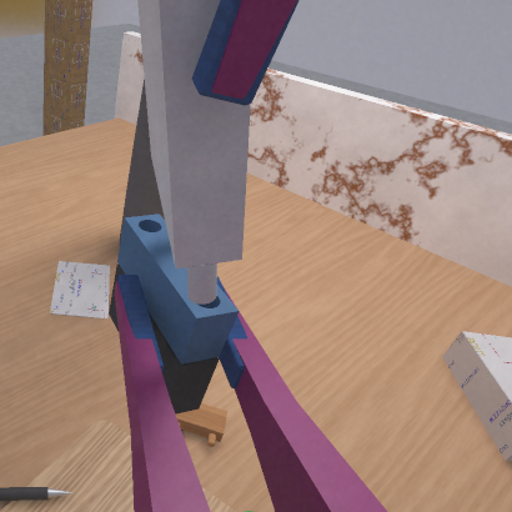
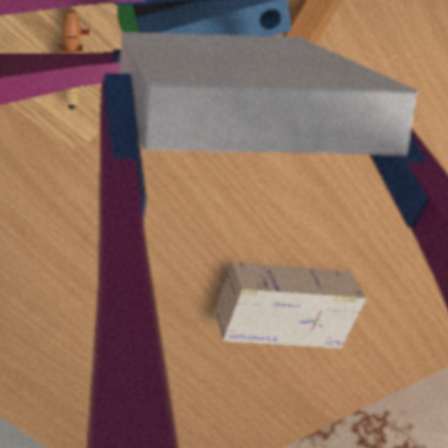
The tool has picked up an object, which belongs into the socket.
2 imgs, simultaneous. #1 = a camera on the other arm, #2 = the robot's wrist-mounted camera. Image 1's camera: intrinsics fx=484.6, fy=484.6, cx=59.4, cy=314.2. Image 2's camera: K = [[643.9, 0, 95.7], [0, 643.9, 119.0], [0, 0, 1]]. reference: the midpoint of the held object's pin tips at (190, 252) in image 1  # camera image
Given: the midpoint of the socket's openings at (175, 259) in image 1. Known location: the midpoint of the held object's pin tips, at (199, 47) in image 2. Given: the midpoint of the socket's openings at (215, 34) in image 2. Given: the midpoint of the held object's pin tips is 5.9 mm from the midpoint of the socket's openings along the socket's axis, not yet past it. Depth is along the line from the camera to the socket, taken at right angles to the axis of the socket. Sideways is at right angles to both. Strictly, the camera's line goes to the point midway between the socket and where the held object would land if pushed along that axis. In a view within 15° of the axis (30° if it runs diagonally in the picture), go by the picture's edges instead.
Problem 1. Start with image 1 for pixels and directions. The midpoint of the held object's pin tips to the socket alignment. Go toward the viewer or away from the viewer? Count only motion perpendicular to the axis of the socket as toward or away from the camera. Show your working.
Image 1: tip at (190, 252), socket at (175, 259)
Image 2: tip at (199, 47), socket at (215, 34)
Let g be the gap along the axis, d the offset away from image 1's camera, and s the offset to the right in image 1
s ≈ 2.9 mm
In image 1 it looks 2.1 mm out along the axis: 0.83 g + 0.56 d - 0.01 s = 2.1
In image 2 it looks -5.4 mm across the axis (right is positive): 0.67 d - 0.74 s = -5.4
Solving: g = 5.8 mm, d = -4.9 mm
Answer: Away
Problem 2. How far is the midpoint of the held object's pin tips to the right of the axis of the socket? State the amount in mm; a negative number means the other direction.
+2.9
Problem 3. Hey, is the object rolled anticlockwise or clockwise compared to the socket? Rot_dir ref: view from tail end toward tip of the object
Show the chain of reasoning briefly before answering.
Across its tip, its midline runs from (178, 254) to (202, 251)
Matched to the socket, that would run from (179, 256) to (201, 249)
So it's rolled about 19° clockwise
Answer: Clockwise
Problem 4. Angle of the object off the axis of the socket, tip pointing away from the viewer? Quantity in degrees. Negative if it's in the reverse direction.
+5
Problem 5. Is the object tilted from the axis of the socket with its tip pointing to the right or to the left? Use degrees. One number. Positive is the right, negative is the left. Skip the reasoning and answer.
+14
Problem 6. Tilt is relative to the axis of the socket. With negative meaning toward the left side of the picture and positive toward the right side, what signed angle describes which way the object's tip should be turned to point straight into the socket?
-14°
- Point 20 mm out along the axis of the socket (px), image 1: (195, 183)
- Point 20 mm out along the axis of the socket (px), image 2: (231, 67)
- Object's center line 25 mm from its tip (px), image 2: (219, 66)
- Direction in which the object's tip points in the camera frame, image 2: [-0.04, -0.28, 0.96]
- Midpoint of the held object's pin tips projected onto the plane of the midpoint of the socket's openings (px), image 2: (195, 38)
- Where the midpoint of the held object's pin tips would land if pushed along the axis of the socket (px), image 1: (184, 273)
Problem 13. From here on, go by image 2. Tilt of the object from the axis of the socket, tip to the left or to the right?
Left
